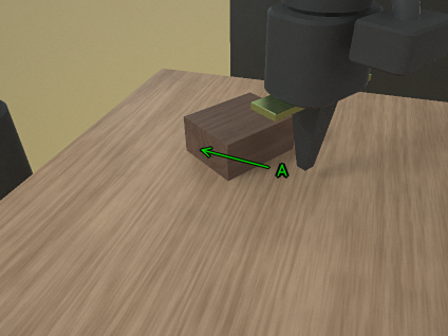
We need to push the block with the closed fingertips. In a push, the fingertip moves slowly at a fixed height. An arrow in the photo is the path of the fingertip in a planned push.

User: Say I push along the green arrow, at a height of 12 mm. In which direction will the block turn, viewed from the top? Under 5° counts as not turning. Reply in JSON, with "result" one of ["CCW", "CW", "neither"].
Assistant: {"result": "CW"}
